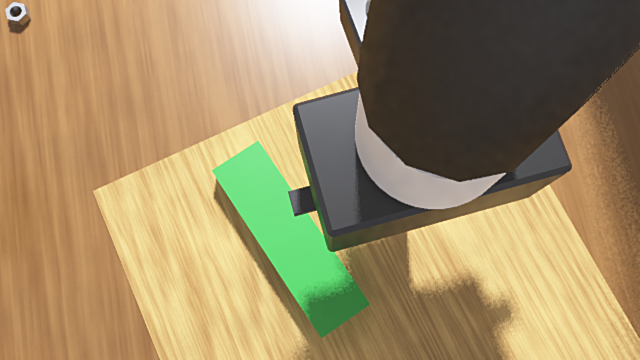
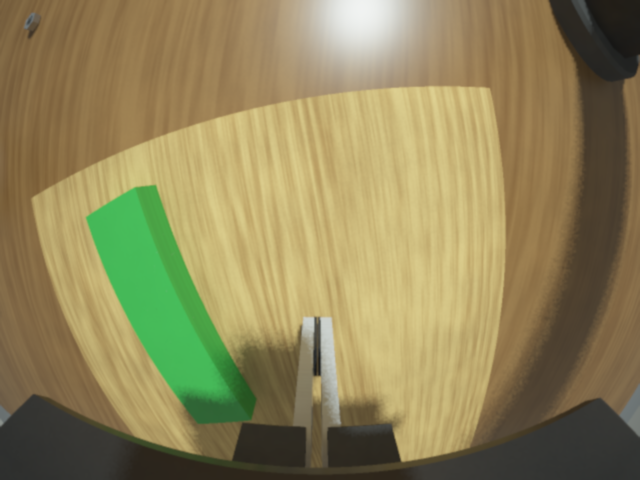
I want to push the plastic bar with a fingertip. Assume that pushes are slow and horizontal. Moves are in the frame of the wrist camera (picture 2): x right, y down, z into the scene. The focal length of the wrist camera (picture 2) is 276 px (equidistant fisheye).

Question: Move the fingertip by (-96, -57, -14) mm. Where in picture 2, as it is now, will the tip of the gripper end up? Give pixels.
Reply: (99, 193)

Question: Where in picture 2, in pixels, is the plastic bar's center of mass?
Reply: (170, 322)

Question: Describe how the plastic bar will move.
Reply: It slides, and turns counterclockwise by about 20° (seen from above).
